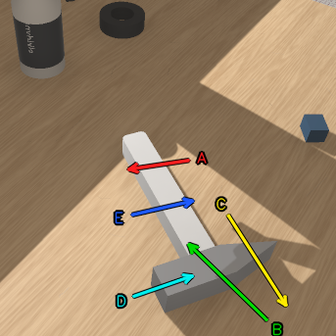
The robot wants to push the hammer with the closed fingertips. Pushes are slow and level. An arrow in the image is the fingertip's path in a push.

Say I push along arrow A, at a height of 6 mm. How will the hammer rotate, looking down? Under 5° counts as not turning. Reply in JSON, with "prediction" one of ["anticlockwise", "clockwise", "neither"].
{"prediction": "anticlockwise"}
